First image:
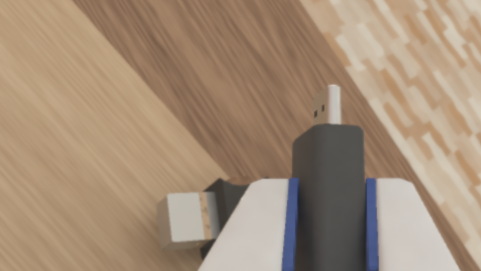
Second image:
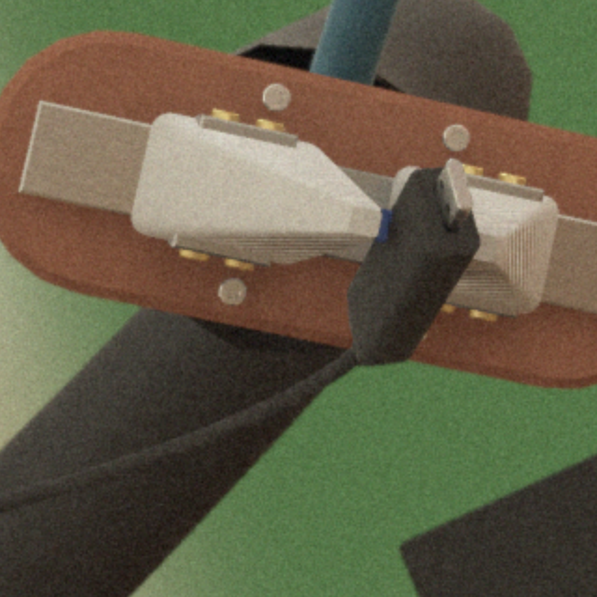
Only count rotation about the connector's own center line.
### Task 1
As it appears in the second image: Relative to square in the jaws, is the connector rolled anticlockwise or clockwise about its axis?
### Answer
Anticlockwise

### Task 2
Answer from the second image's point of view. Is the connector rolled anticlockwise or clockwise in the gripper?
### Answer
Anticlockwise

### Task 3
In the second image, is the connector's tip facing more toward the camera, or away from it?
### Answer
Toward

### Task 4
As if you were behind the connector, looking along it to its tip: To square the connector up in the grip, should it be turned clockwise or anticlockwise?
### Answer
Anticlockwise

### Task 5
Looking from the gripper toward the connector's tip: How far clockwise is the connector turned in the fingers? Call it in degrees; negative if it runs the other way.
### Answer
+19
